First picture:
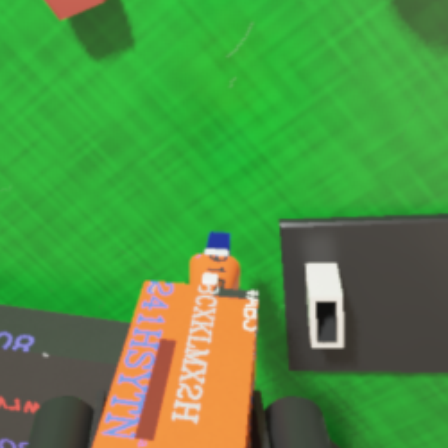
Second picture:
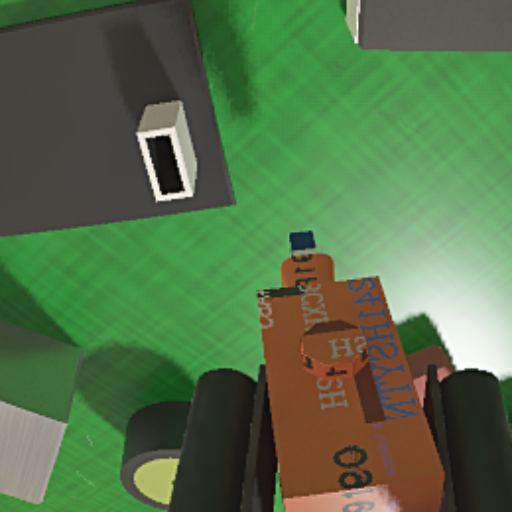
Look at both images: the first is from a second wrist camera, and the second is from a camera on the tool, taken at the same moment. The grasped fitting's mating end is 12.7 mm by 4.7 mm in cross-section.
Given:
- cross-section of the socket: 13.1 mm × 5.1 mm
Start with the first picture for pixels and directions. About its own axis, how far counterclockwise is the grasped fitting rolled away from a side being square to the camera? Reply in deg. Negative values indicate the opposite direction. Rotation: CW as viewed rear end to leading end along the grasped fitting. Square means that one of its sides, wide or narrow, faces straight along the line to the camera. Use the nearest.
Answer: 8
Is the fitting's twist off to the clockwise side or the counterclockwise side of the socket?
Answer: clockwise
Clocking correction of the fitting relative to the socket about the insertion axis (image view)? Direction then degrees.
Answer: CCW 6 deg
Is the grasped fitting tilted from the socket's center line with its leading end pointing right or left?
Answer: right
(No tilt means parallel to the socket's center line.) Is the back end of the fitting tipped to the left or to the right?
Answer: left
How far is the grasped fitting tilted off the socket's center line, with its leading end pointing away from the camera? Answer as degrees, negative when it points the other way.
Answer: -1
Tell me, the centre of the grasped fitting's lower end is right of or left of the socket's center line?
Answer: left
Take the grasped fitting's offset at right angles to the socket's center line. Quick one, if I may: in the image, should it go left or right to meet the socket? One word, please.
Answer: right
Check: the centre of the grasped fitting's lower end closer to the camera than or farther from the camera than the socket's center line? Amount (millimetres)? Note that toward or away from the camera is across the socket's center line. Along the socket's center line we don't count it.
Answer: closer, 22.8 mm
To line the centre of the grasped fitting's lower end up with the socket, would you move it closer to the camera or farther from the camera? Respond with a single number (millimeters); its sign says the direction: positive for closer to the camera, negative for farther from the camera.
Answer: -22.8
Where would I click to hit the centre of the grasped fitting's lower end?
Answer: (220,252)
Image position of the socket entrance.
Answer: (326,322)
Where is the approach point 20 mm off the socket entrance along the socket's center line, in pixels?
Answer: (336,389)
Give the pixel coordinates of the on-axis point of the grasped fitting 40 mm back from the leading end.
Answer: (195,400)
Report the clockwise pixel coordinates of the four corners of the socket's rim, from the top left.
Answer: (315,301), (336,300), (337,343), (316,343)
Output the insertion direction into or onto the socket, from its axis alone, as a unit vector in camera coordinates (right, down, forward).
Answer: [0.13, -0.40, 0.91]
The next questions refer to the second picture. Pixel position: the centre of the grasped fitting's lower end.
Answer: (302,253)
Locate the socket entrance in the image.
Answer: (165,165)
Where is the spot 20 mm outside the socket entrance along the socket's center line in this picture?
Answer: (152,222)
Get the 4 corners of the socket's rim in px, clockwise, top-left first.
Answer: (144,138), (169,134), (185,191), (161,195)
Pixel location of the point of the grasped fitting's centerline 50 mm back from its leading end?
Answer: (341,443)
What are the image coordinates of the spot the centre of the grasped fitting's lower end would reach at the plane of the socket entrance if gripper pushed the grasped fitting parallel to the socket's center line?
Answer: (300,243)
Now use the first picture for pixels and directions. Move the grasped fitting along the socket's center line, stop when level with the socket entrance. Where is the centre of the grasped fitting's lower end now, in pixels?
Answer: (221,243)
